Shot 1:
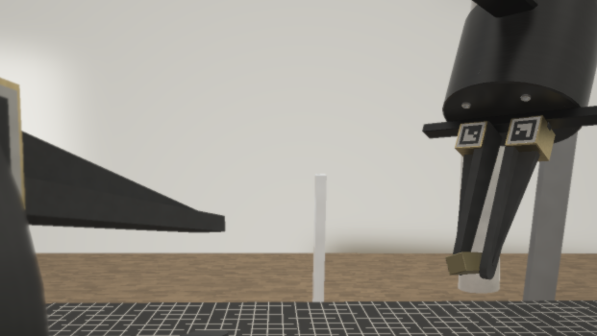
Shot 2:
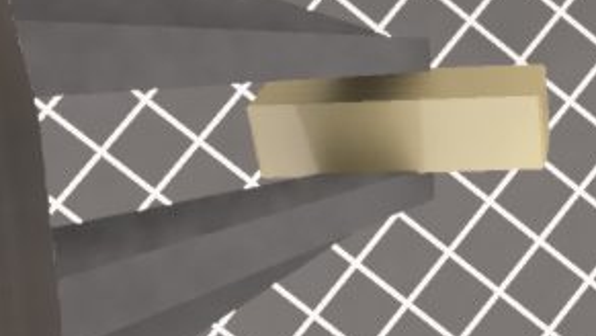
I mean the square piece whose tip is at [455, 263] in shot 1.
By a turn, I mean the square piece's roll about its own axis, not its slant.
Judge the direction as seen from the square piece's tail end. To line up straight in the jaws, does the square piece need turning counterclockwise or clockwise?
counterclockwise
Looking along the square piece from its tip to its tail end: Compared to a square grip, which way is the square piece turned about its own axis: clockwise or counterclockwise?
counterclockwise
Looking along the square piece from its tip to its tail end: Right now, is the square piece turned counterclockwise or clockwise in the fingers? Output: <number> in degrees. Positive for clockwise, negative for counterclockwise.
-22
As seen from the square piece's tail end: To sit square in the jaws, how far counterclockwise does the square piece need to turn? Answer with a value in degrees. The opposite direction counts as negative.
22
